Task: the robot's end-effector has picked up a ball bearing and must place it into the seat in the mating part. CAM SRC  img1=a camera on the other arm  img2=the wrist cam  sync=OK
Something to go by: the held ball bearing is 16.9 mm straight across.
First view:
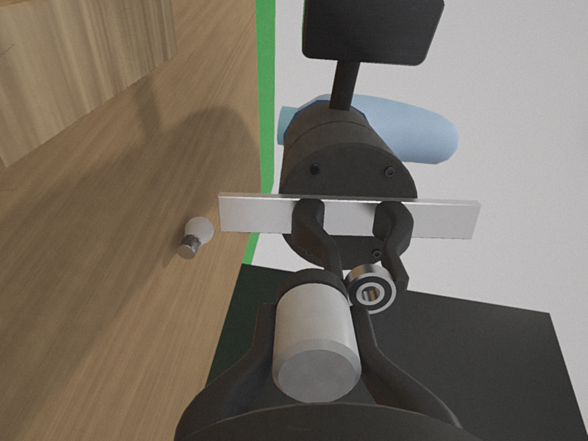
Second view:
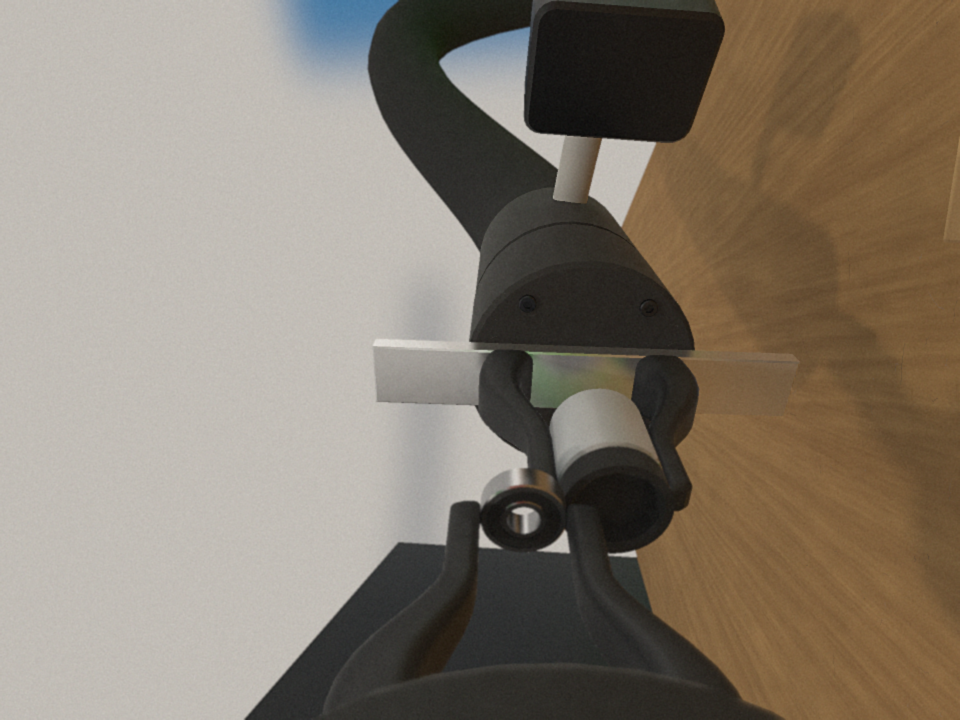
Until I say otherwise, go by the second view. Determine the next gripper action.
Move the ball bearing 0.0185 m right and 0.0057 m away from the camera. Then push it straight in.
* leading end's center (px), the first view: x=370, y=293
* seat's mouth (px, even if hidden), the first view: x=312, y=296
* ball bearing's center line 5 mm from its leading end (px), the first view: x=367, y=284
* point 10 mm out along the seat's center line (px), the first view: x=310, y=279
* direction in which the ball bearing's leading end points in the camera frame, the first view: [0.01, 0.45, -0.89]
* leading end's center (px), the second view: x=522, y=502
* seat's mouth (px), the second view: x=617, y=511
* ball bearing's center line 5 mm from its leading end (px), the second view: x=523, y=519
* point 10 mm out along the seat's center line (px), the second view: x=626, y=547
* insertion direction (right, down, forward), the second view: [0.02, -0.45, 0.89]
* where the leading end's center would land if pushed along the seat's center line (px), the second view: x=522, y=501
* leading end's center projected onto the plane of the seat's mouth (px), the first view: x=370, y=294
